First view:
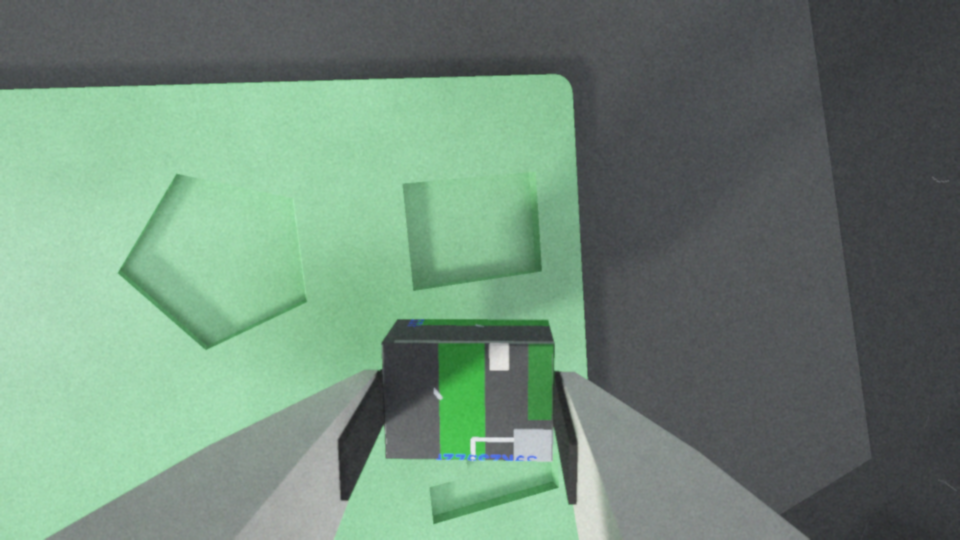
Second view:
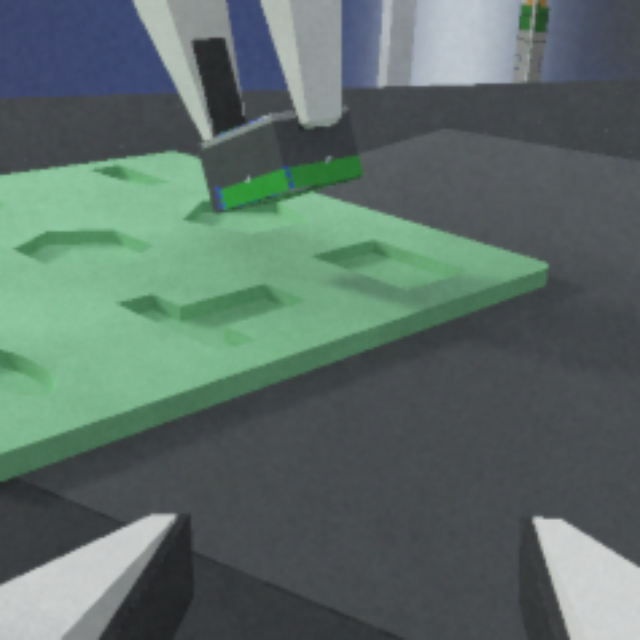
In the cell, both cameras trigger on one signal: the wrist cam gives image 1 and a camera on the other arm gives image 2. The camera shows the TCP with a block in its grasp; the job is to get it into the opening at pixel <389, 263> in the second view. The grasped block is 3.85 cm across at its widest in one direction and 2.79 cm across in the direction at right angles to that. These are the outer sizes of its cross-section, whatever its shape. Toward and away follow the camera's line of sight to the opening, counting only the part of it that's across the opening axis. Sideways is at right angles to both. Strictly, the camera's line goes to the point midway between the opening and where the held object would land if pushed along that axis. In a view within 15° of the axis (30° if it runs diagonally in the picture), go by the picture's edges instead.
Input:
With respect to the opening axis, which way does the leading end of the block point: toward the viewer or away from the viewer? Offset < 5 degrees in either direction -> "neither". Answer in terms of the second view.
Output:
Toward
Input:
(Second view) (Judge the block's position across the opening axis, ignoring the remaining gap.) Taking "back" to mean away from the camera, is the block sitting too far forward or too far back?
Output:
too far forward
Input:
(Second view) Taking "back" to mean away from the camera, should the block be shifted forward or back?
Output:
back
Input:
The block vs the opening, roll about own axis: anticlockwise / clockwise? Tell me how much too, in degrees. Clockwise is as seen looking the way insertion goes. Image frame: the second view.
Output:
4 degrees clockwise
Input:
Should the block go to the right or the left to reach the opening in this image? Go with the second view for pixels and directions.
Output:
The right
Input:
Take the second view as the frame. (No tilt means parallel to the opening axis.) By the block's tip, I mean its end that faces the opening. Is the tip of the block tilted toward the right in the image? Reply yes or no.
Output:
yes
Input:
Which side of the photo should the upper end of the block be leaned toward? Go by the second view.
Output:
The right.
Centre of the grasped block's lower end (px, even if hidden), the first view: [472, 370]
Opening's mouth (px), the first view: [475, 229]
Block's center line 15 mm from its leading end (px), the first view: [469, 392]
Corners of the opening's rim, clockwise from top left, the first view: [402, 183], [535, 171], [542, 271], [413, 291]
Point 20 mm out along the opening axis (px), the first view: [502, 235]
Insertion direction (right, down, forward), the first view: [-0.36, -0.13, 0.93]
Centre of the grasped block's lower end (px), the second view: [287, 196]
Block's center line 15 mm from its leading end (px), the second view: [275, 146]
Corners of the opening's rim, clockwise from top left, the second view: [309, 255], [373, 239], [469, 270], [407, 290]
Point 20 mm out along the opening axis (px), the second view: [393, 202]
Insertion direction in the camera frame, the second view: [-0.06, 0.93, 0.37]
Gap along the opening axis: 24.0 mm
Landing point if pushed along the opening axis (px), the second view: [285, 273]
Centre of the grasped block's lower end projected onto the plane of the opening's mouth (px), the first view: [445, 347]
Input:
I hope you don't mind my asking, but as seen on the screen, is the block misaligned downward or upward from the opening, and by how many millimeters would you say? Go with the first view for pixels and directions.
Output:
Downward, 35.1 mm
